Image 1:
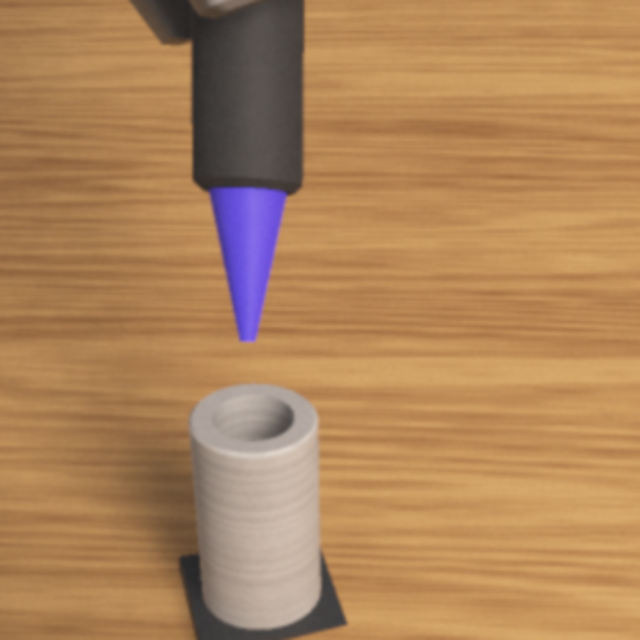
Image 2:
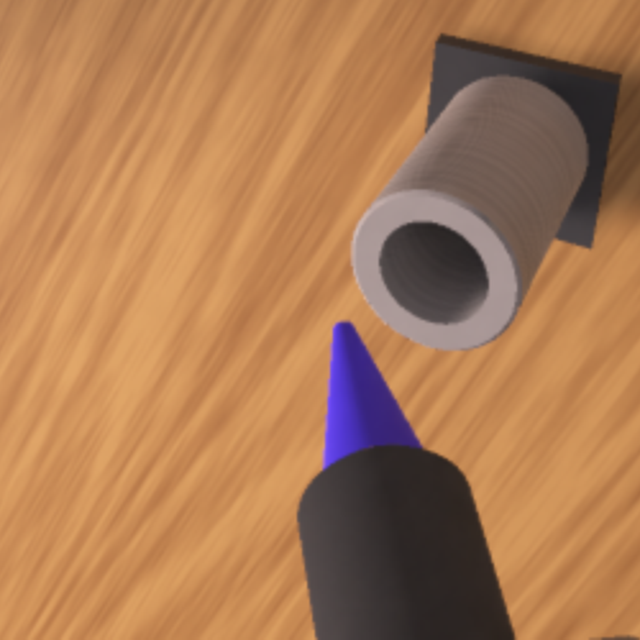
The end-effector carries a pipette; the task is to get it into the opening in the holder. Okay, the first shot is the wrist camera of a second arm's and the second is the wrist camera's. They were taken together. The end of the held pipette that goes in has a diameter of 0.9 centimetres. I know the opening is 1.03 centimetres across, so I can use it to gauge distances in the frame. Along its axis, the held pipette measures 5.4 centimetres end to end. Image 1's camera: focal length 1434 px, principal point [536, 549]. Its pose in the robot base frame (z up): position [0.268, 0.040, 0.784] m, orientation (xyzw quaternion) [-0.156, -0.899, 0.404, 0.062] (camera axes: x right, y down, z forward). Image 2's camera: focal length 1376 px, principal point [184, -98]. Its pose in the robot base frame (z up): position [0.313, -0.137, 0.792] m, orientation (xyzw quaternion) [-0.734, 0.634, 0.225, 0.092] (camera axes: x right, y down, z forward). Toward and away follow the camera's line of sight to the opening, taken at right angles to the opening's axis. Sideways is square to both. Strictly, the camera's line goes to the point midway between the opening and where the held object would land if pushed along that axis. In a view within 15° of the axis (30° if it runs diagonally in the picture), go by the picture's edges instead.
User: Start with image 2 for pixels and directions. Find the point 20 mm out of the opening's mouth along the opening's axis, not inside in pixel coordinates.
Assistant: [356, 395]
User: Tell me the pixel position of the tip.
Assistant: [343, 328]
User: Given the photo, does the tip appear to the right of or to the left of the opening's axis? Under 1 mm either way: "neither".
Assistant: Left
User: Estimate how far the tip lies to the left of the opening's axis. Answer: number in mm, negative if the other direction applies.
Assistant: 4
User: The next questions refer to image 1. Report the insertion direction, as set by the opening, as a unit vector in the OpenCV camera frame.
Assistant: [-0.08, 0.77, 0.64]
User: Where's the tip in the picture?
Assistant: [247, 341]
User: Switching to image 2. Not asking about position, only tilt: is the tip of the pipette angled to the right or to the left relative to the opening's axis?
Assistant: Left
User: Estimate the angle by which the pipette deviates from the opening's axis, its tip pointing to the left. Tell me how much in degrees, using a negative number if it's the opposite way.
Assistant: 31
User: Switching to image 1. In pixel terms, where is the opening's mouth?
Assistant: [253, 417]
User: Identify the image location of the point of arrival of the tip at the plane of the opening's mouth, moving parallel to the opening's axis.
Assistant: [252, 434]
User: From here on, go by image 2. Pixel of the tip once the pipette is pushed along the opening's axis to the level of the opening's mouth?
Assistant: [395, 253]
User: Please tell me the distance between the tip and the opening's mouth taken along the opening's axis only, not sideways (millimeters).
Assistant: 14
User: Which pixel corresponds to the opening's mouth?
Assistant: [433, 273]
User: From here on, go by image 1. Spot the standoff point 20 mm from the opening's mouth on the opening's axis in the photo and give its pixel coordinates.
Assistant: [246, 277]
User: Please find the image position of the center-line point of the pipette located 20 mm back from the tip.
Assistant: [247, 167]
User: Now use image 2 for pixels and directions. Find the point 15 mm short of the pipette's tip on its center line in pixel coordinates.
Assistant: [376, 473]
